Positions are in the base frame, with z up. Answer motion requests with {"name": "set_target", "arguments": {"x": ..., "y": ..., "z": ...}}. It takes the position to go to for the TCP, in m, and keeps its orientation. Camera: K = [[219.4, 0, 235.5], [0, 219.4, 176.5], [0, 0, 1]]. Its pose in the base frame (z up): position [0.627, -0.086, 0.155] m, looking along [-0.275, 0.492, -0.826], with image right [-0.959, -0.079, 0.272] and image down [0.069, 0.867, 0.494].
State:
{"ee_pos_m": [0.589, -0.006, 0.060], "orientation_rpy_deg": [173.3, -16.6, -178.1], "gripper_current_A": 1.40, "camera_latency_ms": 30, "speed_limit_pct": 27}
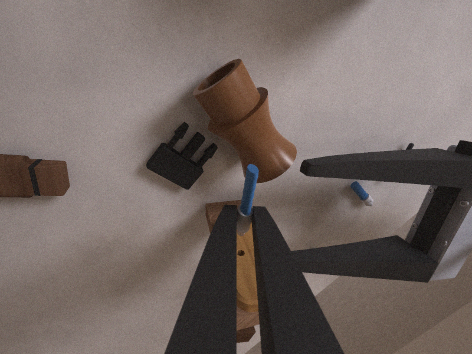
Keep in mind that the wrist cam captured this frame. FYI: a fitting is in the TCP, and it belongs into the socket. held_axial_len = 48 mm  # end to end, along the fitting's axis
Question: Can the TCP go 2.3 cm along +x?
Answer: {"name": "set_target", "arguments": {"x": 0.612, "y": -0.006, "z": 0.060}}
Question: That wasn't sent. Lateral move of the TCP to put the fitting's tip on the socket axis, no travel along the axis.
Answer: {"name": "set_target", "arguments": {"x": 0.589, "y": -0.006, "z": 0.064}}
